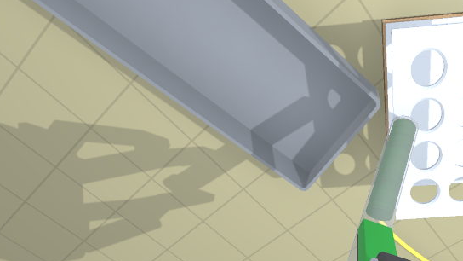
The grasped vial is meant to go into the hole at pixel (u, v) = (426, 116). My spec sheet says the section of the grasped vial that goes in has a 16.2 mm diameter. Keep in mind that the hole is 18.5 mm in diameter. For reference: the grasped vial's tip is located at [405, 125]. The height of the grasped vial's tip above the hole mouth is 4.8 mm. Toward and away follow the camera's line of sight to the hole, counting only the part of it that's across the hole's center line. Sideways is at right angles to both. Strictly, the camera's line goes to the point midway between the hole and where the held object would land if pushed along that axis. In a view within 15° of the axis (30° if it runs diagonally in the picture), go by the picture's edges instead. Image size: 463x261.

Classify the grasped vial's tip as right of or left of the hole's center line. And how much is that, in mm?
Left, 12.9 mm
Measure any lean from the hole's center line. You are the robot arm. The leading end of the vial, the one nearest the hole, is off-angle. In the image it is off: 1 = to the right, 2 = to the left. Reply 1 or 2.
1
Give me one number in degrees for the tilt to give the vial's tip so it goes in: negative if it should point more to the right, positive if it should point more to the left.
+29°
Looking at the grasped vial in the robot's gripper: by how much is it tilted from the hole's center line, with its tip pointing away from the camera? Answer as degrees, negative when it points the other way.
-21
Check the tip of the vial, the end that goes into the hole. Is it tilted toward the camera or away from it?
Toward the camera
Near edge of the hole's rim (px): [420, 101]
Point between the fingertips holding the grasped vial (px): [360, 258]
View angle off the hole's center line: 19°
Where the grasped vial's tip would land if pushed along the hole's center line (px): [404, 122]
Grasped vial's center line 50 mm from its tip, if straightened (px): [417, 159]
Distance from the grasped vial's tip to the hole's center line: 13.2 mm
